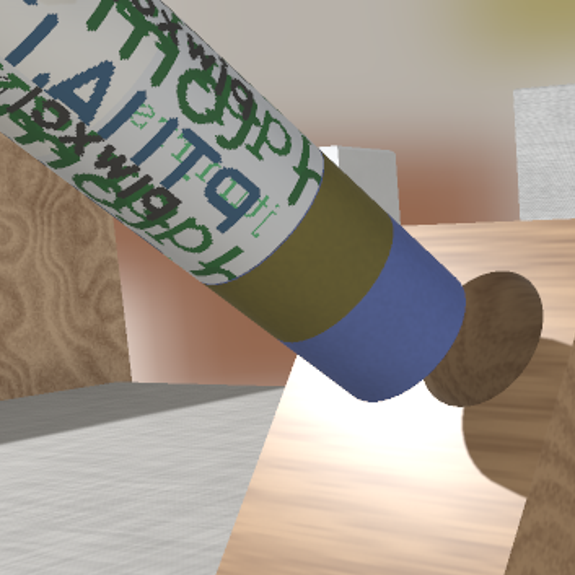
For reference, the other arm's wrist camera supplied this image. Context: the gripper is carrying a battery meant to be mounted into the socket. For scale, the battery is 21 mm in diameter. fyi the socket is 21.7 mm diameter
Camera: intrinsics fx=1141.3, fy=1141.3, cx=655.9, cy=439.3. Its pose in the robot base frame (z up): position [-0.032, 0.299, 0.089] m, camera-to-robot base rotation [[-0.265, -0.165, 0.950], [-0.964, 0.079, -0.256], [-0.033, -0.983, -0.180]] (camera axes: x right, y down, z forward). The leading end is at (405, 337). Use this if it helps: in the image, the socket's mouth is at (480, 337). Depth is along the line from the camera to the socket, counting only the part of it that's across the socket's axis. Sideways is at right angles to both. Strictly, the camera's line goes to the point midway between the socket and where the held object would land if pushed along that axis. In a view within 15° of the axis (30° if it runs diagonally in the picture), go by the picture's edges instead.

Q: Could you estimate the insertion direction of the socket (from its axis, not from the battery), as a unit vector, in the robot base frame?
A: [0.57, -0.63, -0.52]
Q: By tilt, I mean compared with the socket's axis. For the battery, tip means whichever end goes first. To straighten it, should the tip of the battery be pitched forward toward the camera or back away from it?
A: The tip should be pitched back away from the camera.
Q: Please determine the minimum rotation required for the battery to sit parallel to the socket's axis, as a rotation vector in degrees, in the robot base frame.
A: [-4, -7, 4]
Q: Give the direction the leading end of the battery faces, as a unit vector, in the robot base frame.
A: [0.45, -0.63, -0.63]
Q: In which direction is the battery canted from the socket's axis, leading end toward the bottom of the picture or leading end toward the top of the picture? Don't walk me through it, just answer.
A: down
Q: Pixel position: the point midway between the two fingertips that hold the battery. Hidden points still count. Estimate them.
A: (8, 11)
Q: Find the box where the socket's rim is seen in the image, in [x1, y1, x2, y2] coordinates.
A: [420, 271, 543, 406]
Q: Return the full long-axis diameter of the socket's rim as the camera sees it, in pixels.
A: 150
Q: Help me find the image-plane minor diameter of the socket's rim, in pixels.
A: 104
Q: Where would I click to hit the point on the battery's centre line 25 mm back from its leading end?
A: (266, 220)
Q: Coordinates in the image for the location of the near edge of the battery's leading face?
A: (442, 363)
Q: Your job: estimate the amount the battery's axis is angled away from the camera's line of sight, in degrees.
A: 58
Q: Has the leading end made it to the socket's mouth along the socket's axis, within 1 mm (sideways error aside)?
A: no
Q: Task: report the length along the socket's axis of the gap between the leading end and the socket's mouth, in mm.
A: 12.2
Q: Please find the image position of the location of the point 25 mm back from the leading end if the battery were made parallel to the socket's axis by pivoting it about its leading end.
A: (266, 243)
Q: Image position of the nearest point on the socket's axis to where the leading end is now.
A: (426, 298)
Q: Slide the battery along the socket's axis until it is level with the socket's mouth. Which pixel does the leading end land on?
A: (460, 374)
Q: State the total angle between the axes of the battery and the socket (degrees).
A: 9
